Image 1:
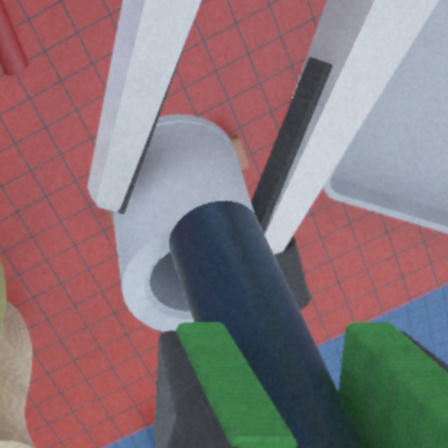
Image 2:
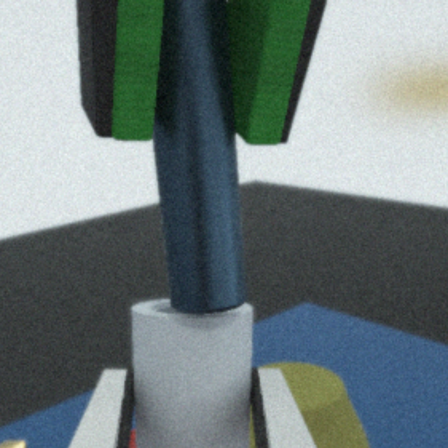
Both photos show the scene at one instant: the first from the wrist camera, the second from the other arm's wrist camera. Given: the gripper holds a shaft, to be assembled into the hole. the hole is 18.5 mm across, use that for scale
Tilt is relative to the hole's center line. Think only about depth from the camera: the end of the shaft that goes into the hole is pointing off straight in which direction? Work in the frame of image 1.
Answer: Toward the camera
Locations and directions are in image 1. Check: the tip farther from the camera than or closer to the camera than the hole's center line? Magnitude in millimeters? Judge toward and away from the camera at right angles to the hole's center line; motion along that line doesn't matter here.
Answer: 14.0 mm closer
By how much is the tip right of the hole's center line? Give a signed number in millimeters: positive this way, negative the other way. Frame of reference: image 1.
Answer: 5.2
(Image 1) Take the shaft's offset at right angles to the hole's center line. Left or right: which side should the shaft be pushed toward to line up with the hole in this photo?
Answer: left
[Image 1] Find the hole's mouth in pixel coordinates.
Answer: (195, 282)
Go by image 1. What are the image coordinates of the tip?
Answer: (212, 233)
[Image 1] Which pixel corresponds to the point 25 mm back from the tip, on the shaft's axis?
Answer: (249, 324)
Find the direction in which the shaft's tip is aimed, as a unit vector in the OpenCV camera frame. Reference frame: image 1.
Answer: [-0.10, -0.67, 0.73]
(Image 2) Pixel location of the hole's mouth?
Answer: (192, 307)
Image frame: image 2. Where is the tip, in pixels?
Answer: (209, 306)
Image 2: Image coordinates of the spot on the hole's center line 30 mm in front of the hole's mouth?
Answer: (191, 179)
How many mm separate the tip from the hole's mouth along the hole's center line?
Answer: 2.5 mm
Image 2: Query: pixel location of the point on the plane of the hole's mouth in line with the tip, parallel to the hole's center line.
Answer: (209, 317)
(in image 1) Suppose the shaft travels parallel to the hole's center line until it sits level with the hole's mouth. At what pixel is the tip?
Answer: (210, 225)
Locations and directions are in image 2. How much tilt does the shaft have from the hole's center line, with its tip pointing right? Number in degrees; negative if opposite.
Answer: 5.4
